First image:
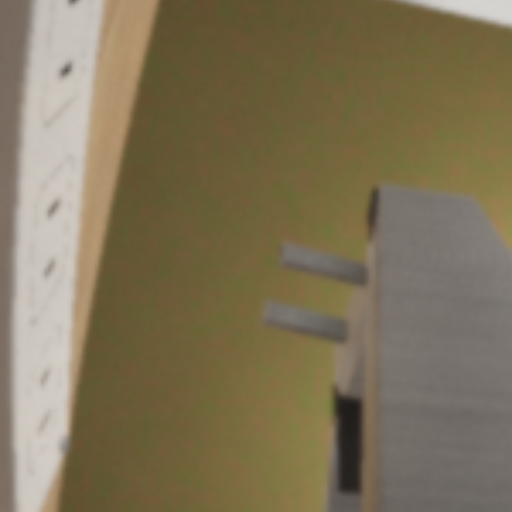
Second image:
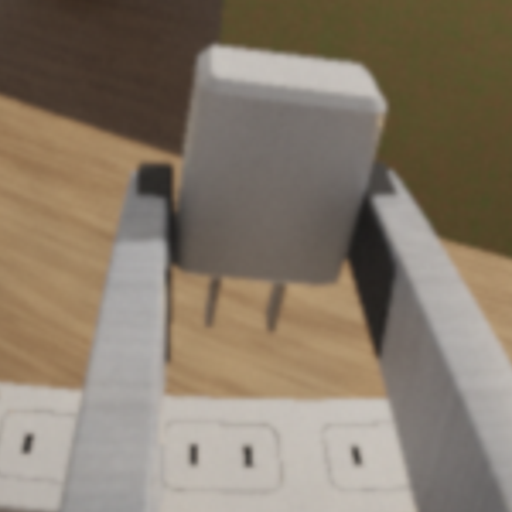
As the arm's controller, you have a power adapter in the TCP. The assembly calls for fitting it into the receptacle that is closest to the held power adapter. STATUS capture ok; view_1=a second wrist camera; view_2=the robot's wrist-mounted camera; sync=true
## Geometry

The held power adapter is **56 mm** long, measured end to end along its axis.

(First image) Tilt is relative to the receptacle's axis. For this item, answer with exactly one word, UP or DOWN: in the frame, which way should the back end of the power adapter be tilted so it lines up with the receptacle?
UP
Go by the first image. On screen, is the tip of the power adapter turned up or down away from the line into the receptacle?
up
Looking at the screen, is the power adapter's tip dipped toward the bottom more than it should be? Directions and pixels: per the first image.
No
